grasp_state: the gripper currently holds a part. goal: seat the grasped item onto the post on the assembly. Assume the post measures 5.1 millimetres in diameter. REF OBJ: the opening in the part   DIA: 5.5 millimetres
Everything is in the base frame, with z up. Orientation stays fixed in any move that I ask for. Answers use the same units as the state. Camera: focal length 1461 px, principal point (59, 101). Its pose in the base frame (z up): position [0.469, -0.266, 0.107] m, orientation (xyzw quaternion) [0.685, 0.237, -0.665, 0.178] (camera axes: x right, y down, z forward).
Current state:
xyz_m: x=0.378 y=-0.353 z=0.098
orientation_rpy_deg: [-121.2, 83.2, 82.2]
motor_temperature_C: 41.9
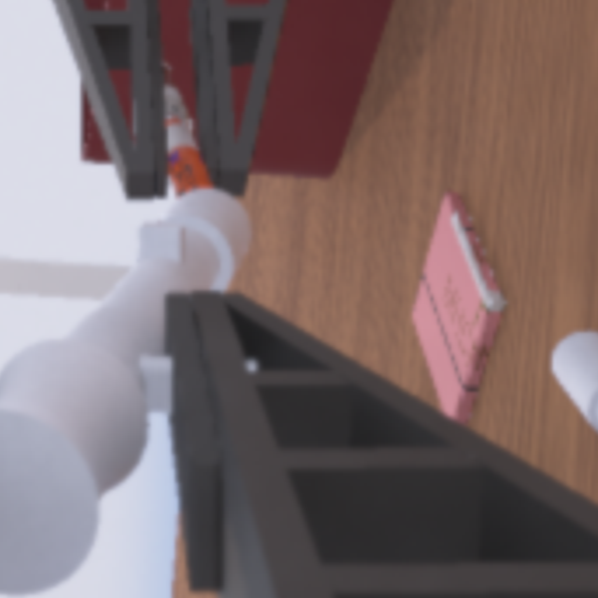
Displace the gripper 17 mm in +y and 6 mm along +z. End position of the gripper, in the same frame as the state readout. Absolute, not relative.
x=0.378 y=-0.336 z=0.104
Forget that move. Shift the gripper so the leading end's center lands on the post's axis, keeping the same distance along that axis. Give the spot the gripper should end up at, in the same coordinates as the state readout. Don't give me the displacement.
x=0.378 y=-0.353 z=0.098
